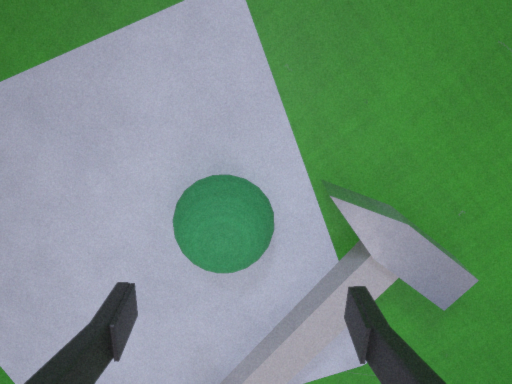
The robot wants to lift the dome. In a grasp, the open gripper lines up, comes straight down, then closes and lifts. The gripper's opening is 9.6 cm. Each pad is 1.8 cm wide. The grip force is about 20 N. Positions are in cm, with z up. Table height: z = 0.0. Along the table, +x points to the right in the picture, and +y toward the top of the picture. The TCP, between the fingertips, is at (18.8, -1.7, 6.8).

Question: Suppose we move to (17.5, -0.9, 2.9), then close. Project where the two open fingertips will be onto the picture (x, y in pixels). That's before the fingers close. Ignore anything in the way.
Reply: (132, 241) and (308, 245)

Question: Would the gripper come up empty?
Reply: Yes.

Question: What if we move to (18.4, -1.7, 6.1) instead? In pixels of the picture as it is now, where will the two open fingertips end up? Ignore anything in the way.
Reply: (133, 289) and (335, 292)

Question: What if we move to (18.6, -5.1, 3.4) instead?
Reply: (157, 311) and (323, 313)

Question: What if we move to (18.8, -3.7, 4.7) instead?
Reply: (152, 304) and (332, 307)

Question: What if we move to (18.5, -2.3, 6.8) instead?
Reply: (133, 310) and (339, 312)
